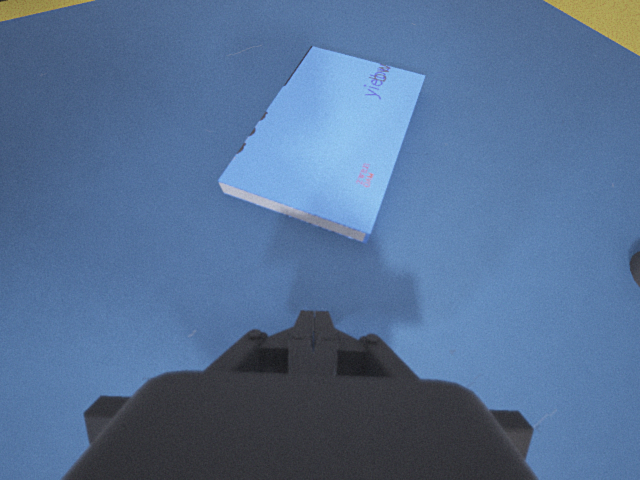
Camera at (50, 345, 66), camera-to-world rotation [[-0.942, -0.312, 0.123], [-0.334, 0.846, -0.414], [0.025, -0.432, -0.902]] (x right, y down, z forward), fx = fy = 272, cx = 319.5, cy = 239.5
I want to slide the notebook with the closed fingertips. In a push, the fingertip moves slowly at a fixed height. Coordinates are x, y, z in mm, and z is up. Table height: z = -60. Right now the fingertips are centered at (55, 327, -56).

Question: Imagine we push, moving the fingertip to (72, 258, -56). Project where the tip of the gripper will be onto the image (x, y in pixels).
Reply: (328, 187)

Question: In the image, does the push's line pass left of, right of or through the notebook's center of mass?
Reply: Through it

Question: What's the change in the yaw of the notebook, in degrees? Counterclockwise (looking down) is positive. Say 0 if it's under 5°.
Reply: 0
